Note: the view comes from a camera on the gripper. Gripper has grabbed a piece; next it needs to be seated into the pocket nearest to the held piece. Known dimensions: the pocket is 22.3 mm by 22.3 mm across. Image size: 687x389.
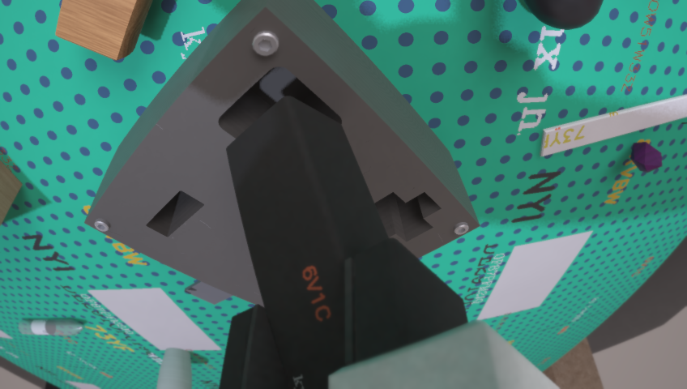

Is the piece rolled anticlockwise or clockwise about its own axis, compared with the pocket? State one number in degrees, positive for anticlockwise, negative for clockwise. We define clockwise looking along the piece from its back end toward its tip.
0

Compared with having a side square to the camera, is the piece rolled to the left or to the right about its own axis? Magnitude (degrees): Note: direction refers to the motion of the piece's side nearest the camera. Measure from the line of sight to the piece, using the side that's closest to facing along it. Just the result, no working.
34° left

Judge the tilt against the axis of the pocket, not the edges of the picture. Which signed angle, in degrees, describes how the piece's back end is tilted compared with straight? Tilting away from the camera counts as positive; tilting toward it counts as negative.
+14°

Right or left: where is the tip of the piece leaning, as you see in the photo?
left

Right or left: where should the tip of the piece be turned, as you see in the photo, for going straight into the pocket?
right
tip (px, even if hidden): (284, 136)
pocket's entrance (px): (279, 122)
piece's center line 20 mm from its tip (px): (310, 214)
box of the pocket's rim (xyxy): [213, 61, 346, 170]
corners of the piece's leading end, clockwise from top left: (225, 148), (286, 94), (341, 125), (284, 168)
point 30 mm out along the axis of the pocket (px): (274, 223)
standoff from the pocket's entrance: 0.0051 m
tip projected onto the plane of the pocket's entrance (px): (285, 122)
